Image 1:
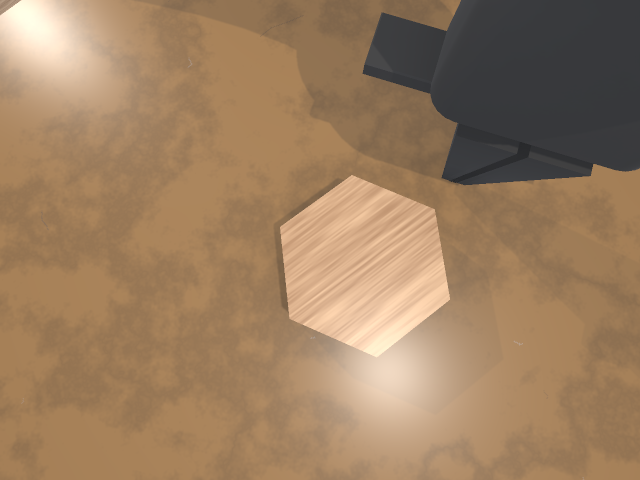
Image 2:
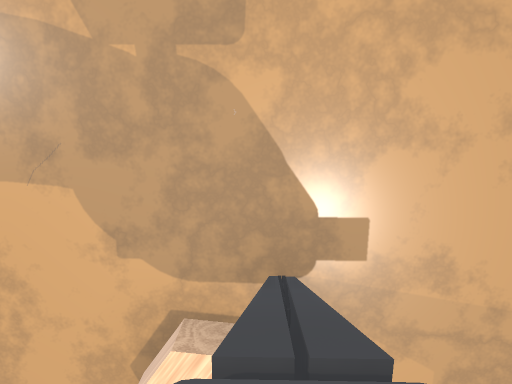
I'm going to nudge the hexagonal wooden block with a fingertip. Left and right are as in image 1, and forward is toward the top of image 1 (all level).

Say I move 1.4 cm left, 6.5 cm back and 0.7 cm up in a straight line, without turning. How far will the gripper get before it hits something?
About 2.5 cm
